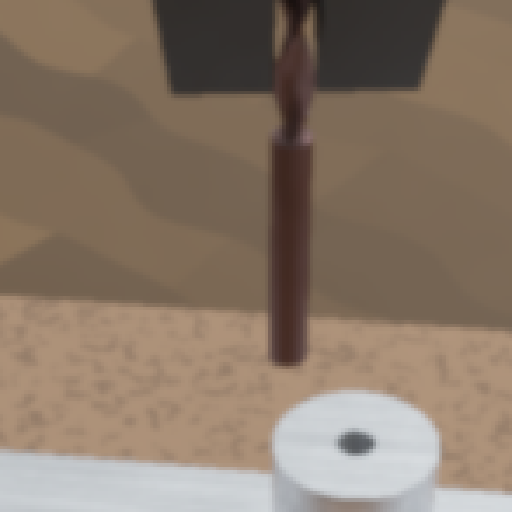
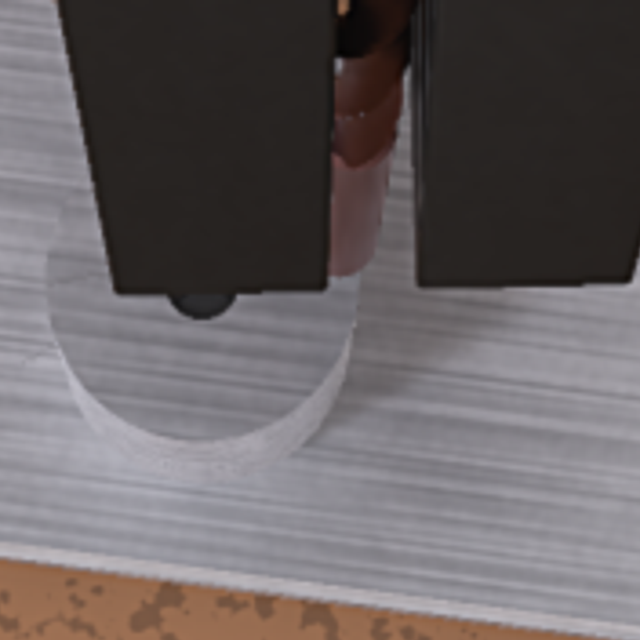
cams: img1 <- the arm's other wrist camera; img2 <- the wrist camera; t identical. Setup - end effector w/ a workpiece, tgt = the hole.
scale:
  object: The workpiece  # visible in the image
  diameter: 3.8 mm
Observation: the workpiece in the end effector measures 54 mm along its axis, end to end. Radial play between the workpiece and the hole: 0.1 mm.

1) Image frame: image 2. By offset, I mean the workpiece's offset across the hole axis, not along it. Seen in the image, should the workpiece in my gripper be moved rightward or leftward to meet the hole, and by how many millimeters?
Leftward, 7.0 mm
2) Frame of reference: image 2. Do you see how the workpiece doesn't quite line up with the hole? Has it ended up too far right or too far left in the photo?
It's ended up too far right.
